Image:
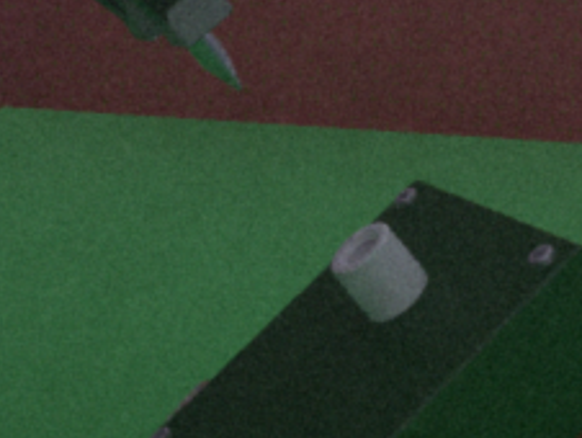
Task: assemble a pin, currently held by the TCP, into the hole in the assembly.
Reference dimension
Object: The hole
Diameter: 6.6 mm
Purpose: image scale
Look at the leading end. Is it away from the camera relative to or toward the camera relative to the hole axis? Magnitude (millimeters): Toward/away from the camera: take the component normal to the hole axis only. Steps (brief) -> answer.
Leading end at (241, 90), hole at (358, 247)
Gap along the axis ≈ 35.6 mm
Pushed straight in, it lands at (360, 235)
Its miss has a component of 7.8 px away from the camera
Scale that way ≈ 2.2 px/mm
Offset = 7.8 / 2.2 = 3.5 mm
So: away, 3.5 mm
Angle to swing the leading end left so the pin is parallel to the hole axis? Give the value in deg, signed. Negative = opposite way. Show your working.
Leading end at (241, 90)
10 mm back along its center line: (206, 48)
If it were straight, that would be at (206, 48)
The difference has a component of 0.5 px left
At about 5.63 px/mm, that's 0.5 / 5.63 = 0.1 mm
Its rear end leans asin(0.1 / 10) = 1° that way, so its leading end points right
So: 1
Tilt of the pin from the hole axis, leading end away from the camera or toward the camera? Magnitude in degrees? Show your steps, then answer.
Leading end at (241, 90)
10 mm back along its center line: (206, 48)
If it were straight, that would be at (206, 48)
The difference has a component of 0.2 px toward the camera
At about 1.55 px/mm, that's 0.2 / 1.55 = 0.1 mm
Its rear end leans asin(0.1 / 10) = 1° that way, so its leading end points away from the camera
So: away, 1°
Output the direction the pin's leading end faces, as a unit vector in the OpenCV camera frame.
[0.62, 0.76, 0.19]
